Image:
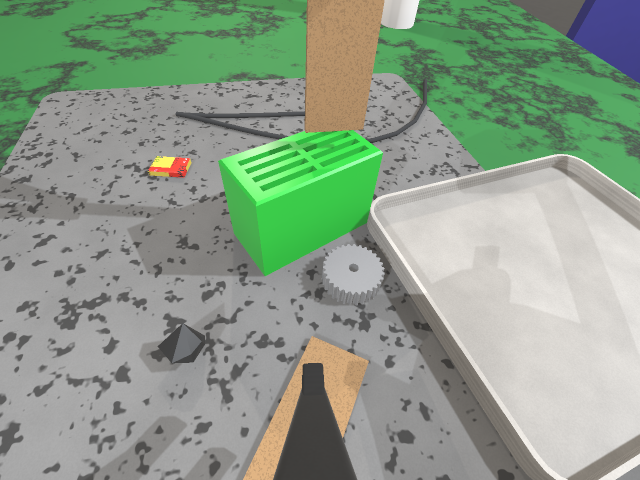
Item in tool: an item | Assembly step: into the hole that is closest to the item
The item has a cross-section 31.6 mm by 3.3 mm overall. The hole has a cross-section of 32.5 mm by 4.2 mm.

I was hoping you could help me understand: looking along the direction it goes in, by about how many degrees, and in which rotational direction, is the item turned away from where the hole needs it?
25° clockwise
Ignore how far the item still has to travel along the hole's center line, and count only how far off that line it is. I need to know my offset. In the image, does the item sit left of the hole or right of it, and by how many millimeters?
Left of it, 2 mm
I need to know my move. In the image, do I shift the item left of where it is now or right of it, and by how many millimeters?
Right of it, 2 mm
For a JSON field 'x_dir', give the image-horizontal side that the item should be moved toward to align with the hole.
right
